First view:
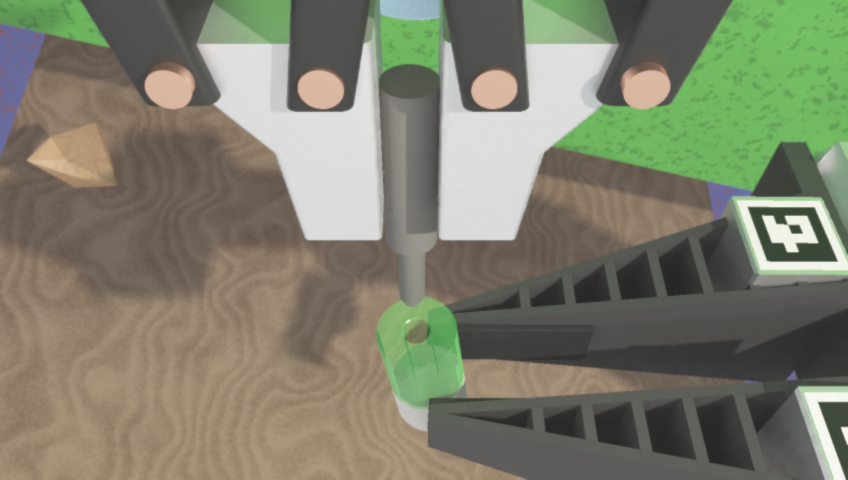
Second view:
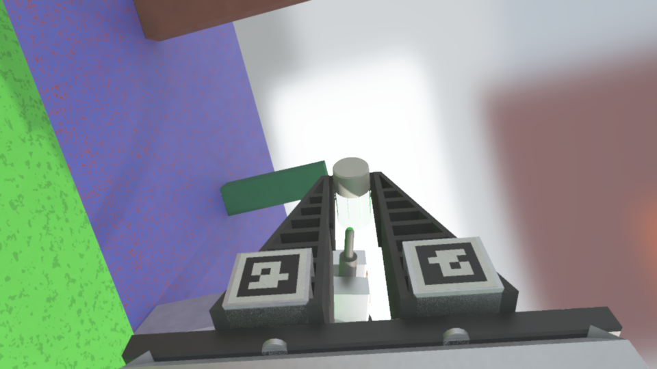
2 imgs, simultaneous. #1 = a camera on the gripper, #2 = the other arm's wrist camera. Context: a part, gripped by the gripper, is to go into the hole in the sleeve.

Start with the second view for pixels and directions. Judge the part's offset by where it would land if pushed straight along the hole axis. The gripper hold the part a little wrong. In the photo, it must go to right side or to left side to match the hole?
Right side
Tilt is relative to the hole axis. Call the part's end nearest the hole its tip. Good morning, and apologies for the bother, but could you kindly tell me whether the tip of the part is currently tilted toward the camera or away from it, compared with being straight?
Away
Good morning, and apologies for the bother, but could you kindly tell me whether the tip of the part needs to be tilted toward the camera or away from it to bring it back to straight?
Toward
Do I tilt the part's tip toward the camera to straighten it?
Yes.
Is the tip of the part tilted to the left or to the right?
The tip is tilted to the right.
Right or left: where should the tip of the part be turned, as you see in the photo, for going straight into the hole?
left
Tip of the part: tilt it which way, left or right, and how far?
7° to the left
